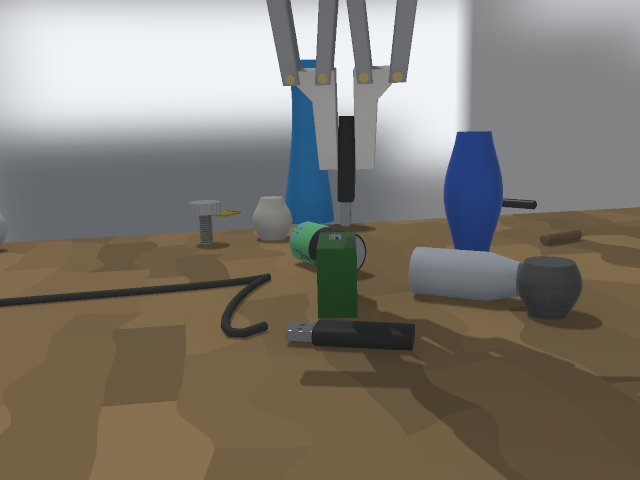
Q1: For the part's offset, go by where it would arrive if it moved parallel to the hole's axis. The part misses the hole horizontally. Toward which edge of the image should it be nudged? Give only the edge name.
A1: left
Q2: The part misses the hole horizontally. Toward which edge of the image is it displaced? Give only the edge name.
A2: right
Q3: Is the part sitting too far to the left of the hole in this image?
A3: No
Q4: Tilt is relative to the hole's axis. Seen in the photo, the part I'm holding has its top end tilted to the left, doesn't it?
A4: No
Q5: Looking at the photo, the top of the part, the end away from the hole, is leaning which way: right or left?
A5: right
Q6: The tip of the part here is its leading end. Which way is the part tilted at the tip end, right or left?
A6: Left
